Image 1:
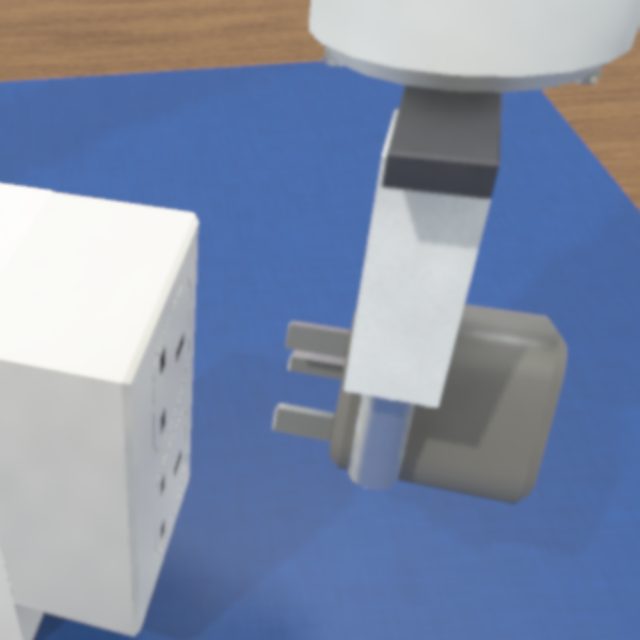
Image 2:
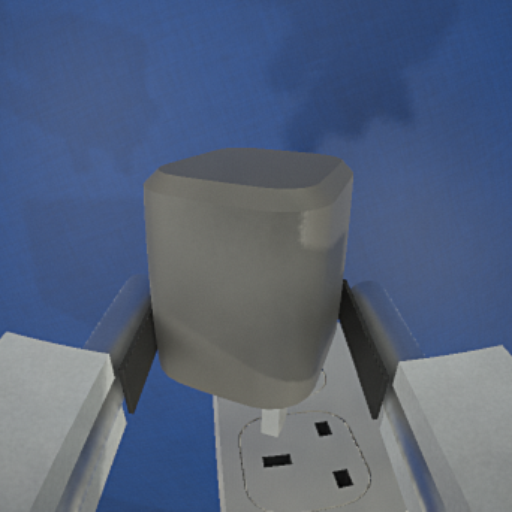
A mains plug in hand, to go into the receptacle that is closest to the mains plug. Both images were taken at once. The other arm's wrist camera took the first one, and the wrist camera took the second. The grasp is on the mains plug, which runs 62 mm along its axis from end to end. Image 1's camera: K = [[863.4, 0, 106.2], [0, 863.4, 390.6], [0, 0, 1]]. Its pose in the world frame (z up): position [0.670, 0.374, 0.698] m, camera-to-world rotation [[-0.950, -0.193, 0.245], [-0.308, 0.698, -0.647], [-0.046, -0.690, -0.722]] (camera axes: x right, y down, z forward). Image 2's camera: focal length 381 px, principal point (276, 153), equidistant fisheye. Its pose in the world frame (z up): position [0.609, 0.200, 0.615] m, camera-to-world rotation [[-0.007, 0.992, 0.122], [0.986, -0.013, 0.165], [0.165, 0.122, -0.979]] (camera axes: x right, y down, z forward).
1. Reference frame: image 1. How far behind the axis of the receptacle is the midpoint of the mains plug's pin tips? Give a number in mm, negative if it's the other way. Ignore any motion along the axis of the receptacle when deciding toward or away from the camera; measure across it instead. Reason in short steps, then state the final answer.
Image 1: tip at (286, 366), receptacle at (172, 366)
Image 2: tip at (253, 390), receptacle at (301, 457)
Let g be the gap along the axis, d the offset away from image 1's camera, and s the offset downward in image 1
s ≈ -5.6 mm
In image 1 it looks 29.4 mm out along the axis: 0.98 g + 0.18 d = 29.4
In image 2 it looks -14.1 mm across the axis (right is positive): -0.87 d + 0.49 s = -14.1
Solving: g = 27.6 mm, d = 13.1 mm
=> 13.1
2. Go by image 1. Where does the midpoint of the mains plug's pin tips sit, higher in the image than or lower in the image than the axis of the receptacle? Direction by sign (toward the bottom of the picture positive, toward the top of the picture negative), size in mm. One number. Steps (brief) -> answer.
Tip at (286, 366), receptacle at (172, 366)
Gap along the axis ≈ 27.6 mm
Pushed straight in, it lands at (185, 347)
Its miss has a component of 21.0 px toward the top of the picture
Scale that way ≈ 3.78 px/mm
Offset = 21.0 / 3.78 = 5.6 mm
=> -5.6
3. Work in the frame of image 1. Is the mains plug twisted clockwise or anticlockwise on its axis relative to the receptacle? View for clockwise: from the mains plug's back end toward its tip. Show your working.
Across its tip, its midline runs from (278, 416) to (294, 314)
Matched to the receptacle, that would run from (283, 403) to (290, 326)
So it's rolled about 28° clockwise
=> clockwise
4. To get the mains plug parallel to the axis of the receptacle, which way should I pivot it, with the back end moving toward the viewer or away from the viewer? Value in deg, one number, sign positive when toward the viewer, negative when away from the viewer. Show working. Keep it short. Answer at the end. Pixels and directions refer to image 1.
If it were straight, the mains plug would be seen about 87° from end-on
It's seen about 84° from end-on
Its back end leans 87 - 84 = 3° toward the viewer, so its tip points away from the viewer
=> -3
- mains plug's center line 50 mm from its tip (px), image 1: (489, 401)
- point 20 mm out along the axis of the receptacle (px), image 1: (249, 381)
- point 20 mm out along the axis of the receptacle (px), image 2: (305, 416)
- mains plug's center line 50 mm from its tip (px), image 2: (257, 218)
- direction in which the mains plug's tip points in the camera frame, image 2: [-0.04, 0.99, 0.16]
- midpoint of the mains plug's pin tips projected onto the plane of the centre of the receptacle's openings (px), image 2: (255, 450)
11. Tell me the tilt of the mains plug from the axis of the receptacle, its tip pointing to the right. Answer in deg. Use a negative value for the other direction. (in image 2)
-2
